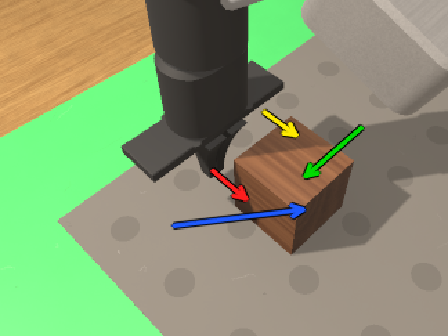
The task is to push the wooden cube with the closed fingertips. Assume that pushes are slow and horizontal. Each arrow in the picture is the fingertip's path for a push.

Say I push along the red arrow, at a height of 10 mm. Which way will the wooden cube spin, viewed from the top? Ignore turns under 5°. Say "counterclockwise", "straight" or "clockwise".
counterclockwise
